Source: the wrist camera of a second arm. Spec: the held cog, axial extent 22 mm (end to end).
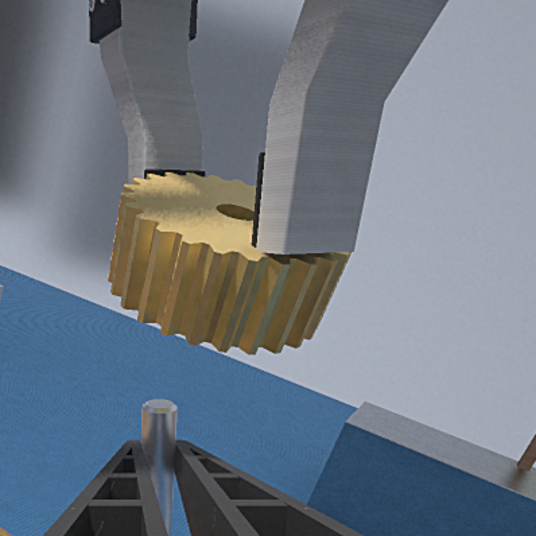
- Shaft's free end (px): (159, 403)
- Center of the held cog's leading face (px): (212, 294)
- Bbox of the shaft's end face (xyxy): [145, 399, 173, 408]
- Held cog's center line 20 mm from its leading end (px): (234, 221)
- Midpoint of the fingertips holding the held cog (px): (222, 244)
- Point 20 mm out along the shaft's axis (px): (161, 334)
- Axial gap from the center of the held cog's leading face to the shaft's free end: 30.4 mm
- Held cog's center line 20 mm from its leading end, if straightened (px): (217, 215)
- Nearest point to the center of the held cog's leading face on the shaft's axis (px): (163, 295)

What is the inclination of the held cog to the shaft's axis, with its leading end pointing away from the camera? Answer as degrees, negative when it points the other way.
18

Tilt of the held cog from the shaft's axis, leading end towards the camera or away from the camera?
Away

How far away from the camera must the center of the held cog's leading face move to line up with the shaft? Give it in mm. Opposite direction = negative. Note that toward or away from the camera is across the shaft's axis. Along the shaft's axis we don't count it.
-3.7

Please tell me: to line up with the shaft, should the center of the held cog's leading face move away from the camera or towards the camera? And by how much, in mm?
Towards, 3.7 mm

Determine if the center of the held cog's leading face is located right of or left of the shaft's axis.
Right

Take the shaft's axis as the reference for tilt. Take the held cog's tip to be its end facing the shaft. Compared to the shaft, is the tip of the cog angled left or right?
Left.

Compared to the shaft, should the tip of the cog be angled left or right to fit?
Right.
